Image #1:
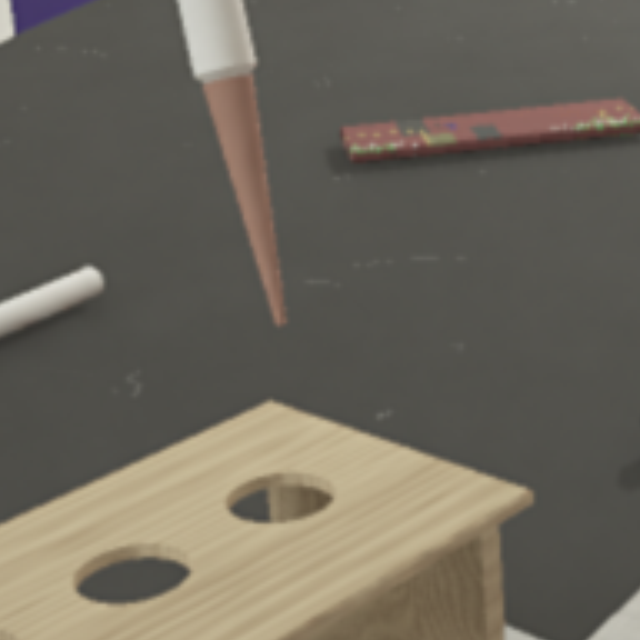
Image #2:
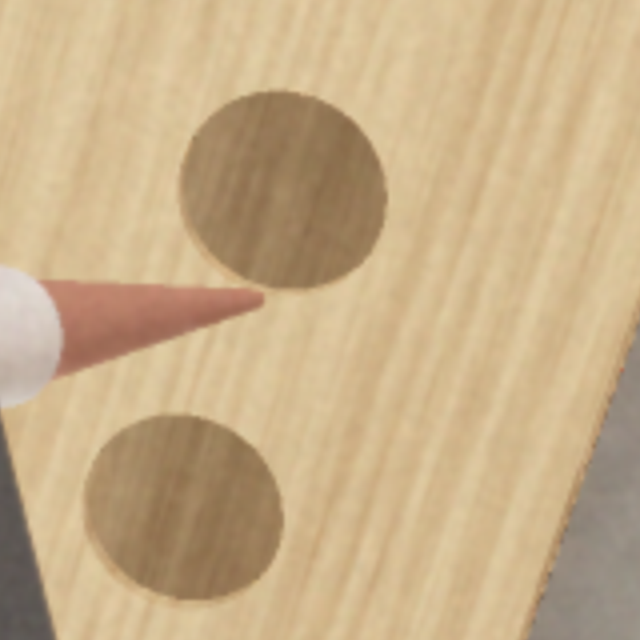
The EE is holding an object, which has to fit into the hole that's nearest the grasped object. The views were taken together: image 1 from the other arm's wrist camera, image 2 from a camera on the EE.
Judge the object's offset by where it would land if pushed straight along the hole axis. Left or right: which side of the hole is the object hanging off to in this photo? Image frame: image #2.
right
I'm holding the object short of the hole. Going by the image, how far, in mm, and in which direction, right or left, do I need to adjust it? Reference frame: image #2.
2.6 mm, left
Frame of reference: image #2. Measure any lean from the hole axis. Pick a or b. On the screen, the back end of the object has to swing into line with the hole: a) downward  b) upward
a
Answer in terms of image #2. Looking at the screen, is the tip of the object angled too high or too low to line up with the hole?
Too low
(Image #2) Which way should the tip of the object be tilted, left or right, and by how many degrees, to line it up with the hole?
Left, 15 degrees
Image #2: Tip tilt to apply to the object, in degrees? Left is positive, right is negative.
+15°
